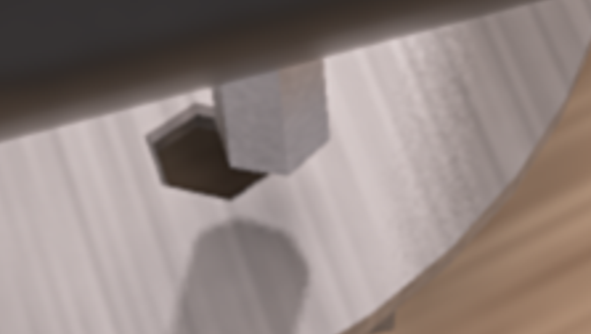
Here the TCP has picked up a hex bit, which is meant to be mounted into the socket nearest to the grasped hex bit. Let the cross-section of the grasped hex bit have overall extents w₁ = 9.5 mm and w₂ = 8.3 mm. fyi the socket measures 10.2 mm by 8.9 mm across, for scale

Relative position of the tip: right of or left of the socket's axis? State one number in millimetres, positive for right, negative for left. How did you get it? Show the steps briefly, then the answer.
Tip at [272, 133], socket at [213, 151]
Gap along the axis ≈ 4.5 mm
Pushed straight in, it lands at [269, 173]
Its miss has a component of 57.9 px right
Scale that way ≈ 12.31 px/mm
Offset = 57.9 / 12.31 = 4.7 mm
=> 4.7

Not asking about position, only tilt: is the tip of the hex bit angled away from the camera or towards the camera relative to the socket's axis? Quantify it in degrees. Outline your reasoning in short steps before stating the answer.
Tip at [272, 133]
10 mm back along its center line: [265, 60]
If it were straight, that would be at [280, 43]
The difference has a component of 16.3 px towards the camera
At about 8.83 px/mm, that's 16.3 / 8.83 = 1.8 mm
Its rear end leans asin(1.8 / 10) = 10° that way, so its tip points away from the camera
=> 10° away

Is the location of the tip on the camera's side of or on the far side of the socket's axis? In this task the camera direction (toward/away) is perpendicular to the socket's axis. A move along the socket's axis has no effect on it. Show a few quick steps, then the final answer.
Tip at [272, 133], socket at [213, 151]
Gap along the axis ≈ 4.5 mm
Pushed straight in, it lands at [269, 173]
Its miss has a component of 17.9 px towards the camera
Scale that way ≈ 8.73 px/mm
Offset = 17.9 / 8.73 = 2.1 mm
=> camera's side

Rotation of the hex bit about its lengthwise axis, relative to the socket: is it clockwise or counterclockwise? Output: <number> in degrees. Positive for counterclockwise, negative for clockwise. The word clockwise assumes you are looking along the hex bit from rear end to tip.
0
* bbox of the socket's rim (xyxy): [154, 109, 271, 193]
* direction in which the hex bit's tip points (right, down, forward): [0.09, 0.52, 0.85]
